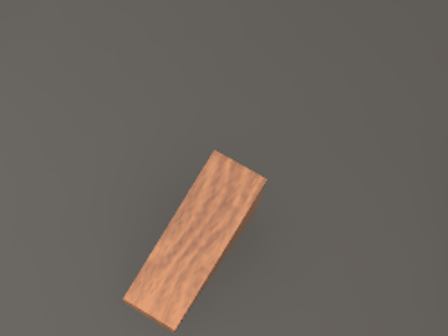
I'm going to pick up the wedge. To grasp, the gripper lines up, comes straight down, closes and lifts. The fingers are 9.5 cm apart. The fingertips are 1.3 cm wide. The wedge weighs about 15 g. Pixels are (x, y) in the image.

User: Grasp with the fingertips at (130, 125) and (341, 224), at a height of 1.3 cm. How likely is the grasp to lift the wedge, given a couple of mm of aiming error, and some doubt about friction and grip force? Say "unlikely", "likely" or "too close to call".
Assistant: too close to call
